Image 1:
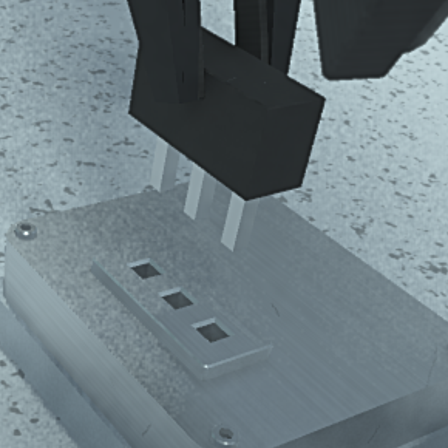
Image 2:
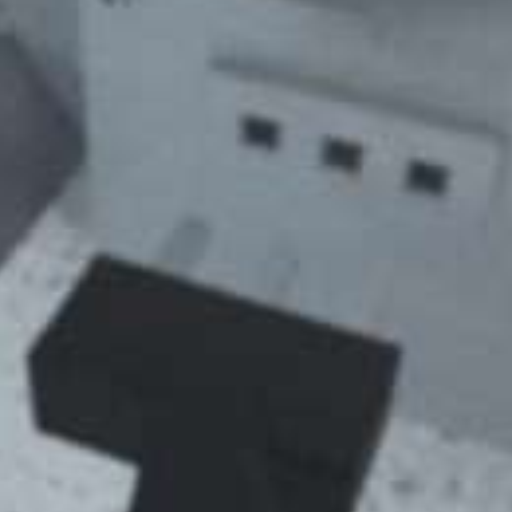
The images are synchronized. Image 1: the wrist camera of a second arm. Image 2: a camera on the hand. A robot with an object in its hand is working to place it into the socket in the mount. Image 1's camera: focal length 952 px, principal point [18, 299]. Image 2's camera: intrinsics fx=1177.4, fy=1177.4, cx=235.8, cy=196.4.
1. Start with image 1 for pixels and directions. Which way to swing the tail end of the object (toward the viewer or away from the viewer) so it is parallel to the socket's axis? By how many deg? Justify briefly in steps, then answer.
If it were straight, the object would be seen about 60° from end-on
It's seen about 60° from end-on
Its tail end leans 60 - 60 = 0°
Answer: 0°
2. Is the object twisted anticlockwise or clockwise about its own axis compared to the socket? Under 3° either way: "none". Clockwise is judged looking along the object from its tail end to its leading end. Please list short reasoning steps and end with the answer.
Across its leading end, its midline runs from [189, 216] to [203, 212]
Matched to the socket, that would run from [189, 216] to [203, 212]
So it's rolled about 0°
Answer: none
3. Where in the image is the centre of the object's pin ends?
[196, 214]
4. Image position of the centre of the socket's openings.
[178, 297]
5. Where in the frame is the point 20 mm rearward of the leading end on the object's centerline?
[215, 123]
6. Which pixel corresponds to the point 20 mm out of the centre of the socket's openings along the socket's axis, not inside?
[194, 218]
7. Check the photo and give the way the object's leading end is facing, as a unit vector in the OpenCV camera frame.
[-0.07, 0.80, 0.59]
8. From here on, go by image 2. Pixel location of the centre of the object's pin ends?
[285, 254]
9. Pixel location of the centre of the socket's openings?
[341, 157]
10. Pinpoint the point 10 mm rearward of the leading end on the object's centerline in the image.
[257, 308]
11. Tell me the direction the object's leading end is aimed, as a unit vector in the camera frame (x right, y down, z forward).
[0.37, -0.61, 0.70]
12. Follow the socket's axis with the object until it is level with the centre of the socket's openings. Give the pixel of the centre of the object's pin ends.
[337, 155]
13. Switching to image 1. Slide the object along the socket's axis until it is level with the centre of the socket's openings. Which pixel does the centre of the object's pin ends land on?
[178, 299]
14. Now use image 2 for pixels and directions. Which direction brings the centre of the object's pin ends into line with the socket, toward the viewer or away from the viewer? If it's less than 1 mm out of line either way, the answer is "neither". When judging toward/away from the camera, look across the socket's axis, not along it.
neither
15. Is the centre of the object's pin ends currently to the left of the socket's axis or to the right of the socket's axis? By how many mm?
0.6 mm left
